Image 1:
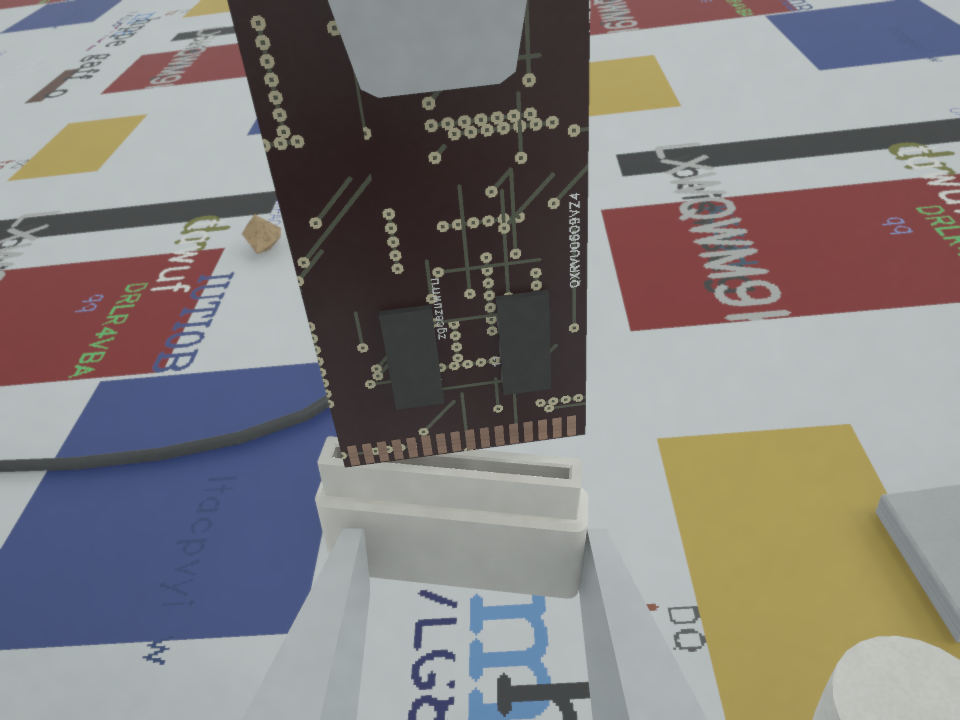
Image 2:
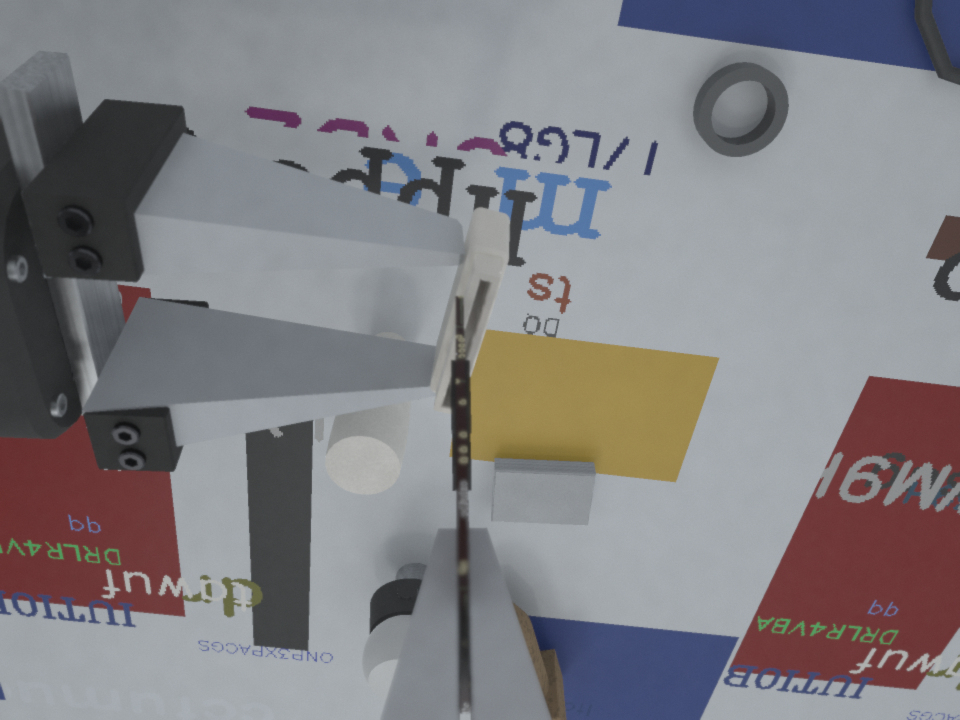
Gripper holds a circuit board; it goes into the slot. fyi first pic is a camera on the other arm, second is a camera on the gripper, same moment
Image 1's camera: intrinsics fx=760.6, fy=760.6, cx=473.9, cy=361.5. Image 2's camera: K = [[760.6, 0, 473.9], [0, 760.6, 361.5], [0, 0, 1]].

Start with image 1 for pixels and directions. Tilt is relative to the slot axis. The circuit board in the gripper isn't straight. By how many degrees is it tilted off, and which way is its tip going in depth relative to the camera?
4°, tip toward the camera
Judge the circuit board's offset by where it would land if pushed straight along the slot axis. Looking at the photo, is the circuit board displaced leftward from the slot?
No
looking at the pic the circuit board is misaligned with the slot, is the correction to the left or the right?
to the left
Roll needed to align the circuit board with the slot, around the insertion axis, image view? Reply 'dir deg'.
cw 14
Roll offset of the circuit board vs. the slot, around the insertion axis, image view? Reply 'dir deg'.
ccw 14
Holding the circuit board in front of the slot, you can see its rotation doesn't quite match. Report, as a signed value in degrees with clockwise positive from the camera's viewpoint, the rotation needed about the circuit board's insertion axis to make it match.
+14 degrees
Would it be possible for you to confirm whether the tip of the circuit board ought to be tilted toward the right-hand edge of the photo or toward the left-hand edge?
It ought to be tilted toward the left-hand edge.
